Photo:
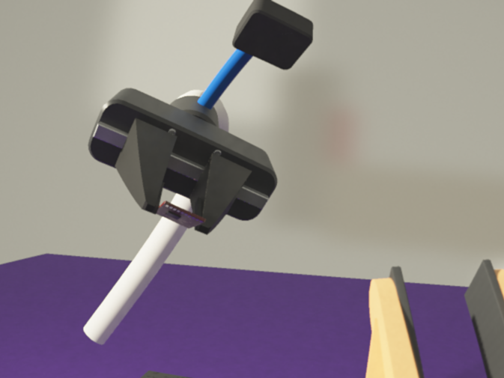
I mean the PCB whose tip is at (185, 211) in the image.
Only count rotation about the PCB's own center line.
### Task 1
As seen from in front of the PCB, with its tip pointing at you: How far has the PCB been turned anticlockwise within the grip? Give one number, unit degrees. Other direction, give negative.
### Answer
-3

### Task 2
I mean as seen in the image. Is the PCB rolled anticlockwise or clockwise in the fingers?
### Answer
Clockwise

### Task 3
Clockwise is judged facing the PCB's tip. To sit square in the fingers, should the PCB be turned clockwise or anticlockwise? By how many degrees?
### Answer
Anticlockwise, 3°
